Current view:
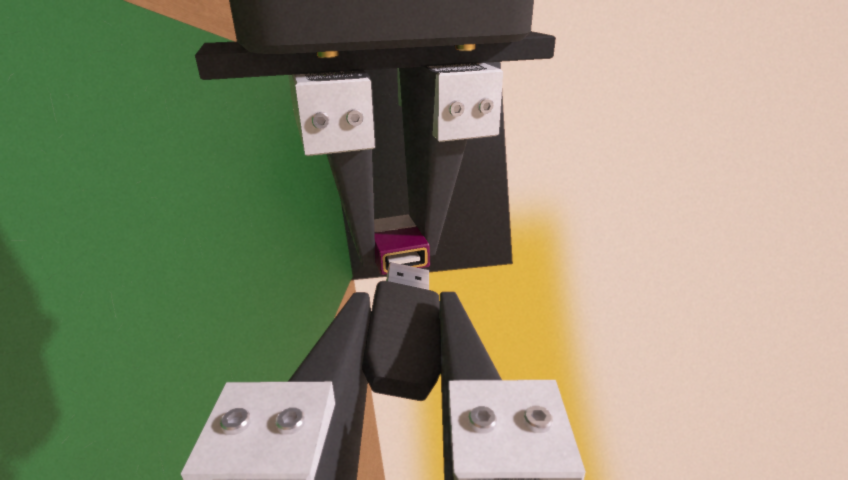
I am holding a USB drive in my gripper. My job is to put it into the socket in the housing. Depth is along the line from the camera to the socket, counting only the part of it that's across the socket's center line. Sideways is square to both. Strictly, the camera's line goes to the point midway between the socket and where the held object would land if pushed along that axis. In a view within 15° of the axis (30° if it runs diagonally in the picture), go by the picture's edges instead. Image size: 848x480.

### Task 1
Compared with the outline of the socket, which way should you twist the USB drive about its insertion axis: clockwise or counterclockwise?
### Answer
Twist it counterclockwise.
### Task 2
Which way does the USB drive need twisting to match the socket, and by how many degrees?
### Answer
Counterclockwise, 15°
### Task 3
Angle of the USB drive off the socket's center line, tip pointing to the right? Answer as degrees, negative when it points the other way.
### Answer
17
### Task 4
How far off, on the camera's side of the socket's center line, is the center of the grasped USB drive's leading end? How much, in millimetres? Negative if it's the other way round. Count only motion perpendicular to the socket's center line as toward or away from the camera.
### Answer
-2
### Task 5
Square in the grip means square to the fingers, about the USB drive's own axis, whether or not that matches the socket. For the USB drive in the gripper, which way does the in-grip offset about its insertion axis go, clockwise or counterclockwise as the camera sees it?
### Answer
clockwise
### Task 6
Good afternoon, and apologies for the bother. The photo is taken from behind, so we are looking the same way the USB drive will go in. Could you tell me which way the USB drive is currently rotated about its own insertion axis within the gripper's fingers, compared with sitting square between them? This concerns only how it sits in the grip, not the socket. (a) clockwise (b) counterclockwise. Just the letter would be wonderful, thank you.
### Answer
a
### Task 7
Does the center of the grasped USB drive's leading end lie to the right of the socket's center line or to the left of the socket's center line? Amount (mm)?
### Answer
1 mm left
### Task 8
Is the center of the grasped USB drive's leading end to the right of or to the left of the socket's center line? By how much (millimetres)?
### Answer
1 mm left
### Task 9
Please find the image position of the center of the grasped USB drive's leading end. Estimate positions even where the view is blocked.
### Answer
[408, 271]
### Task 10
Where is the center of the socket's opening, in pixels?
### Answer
[405, 259]
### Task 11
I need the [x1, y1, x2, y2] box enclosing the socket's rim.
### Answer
[384, 249, 425, 270]
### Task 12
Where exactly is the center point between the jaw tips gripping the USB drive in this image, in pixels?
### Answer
[405, 315]
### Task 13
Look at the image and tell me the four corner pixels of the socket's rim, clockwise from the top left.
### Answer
[384, 256], [424, 249], [425, 263], [385, 270]
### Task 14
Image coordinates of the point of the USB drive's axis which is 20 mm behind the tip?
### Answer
[405, 313]
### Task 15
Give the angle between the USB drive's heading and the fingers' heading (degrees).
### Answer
0
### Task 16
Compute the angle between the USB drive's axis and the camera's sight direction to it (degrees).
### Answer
33
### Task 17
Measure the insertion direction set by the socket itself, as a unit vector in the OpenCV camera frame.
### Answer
[-0.30, -0.44, 0.85]
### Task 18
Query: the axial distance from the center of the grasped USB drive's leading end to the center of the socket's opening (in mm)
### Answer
4
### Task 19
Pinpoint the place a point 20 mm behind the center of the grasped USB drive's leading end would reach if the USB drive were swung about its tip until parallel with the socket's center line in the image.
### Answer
[428, 309]
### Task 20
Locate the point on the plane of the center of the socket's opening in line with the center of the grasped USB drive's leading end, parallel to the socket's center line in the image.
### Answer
[404, 265]
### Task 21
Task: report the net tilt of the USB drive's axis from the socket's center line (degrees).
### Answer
18
